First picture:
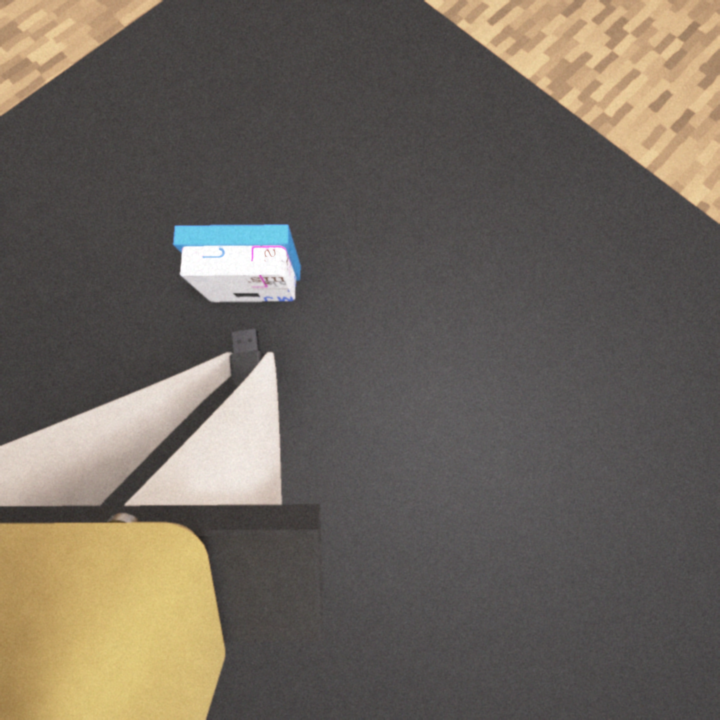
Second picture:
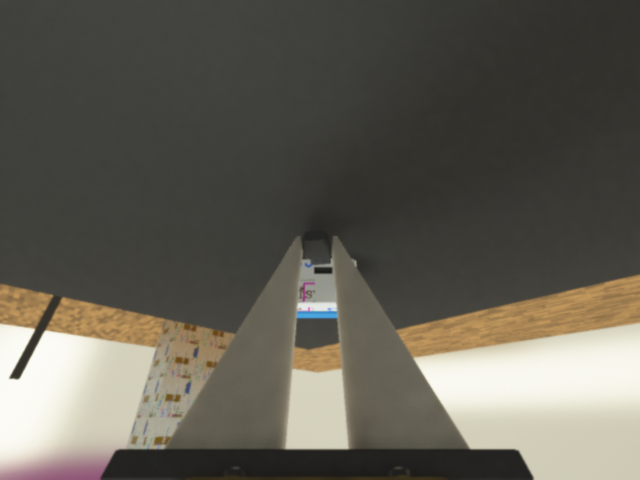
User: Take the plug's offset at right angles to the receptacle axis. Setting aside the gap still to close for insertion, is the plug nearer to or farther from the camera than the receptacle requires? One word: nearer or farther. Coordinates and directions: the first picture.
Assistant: nearer

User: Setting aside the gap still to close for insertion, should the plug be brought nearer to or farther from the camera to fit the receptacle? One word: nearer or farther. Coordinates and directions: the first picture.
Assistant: farther

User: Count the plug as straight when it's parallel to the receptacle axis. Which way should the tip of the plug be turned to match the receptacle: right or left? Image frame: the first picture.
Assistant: Right

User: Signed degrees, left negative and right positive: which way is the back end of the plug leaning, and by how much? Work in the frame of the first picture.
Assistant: +7°
